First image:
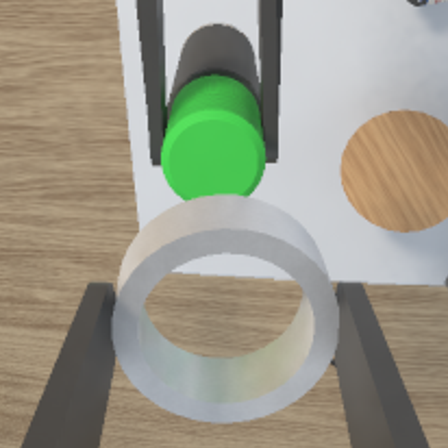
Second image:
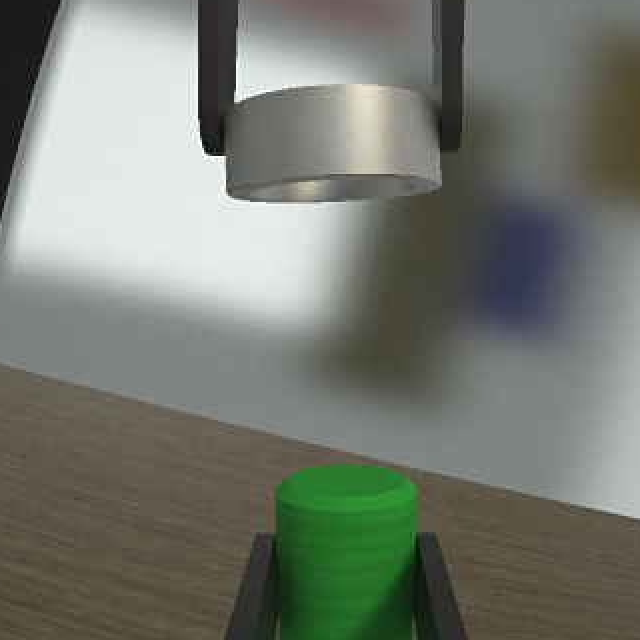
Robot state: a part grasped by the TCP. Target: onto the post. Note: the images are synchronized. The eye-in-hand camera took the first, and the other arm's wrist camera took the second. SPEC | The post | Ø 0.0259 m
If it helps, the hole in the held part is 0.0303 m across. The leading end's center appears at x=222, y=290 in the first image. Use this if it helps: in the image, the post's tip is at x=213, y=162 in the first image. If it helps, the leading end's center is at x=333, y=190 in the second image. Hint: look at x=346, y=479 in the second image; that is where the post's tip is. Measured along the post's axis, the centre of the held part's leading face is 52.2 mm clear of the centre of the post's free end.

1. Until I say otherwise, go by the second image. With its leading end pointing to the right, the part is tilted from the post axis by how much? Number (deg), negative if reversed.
+3
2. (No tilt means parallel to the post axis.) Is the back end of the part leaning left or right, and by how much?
Left, 3°
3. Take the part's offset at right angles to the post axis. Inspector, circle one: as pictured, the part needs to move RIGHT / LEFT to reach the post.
Right
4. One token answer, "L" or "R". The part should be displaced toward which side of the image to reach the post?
R
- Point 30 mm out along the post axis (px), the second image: x=346, y=312
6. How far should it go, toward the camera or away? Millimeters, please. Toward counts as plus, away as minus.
+8 mm
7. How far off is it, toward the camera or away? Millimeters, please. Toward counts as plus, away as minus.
-8 mm
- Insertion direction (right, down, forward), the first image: [0.00, -0.29, 0.96]
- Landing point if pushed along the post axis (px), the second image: x=334, y=468
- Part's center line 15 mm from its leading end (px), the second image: x=330, y=112
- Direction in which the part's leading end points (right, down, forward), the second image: [0.04, 0.99, 0.14]
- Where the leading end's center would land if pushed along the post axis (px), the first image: x=223, y=191
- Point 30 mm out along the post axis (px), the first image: x=211, y=209
